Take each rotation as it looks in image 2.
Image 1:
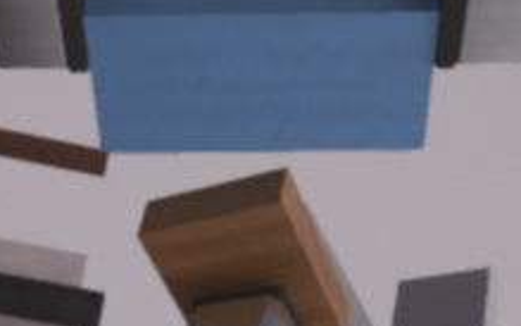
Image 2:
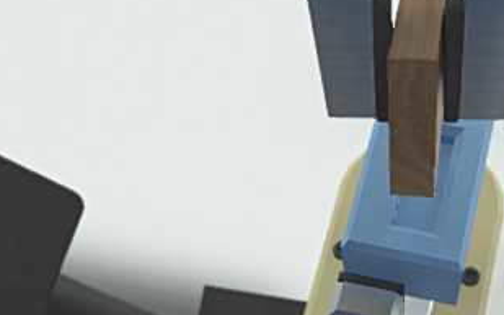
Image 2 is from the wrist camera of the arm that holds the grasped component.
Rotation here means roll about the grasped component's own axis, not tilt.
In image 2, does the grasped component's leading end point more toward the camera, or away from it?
away
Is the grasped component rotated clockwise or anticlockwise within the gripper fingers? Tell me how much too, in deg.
4° clockwise
